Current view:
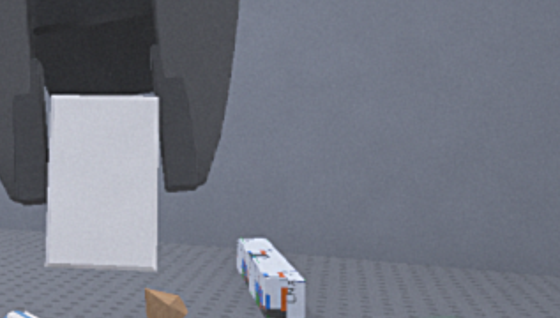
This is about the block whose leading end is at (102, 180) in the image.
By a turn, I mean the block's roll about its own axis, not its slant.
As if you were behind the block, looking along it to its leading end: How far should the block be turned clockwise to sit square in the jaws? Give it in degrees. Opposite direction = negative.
7
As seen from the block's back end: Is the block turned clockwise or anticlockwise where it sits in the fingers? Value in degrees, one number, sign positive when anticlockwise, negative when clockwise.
7
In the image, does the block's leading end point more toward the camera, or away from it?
toward
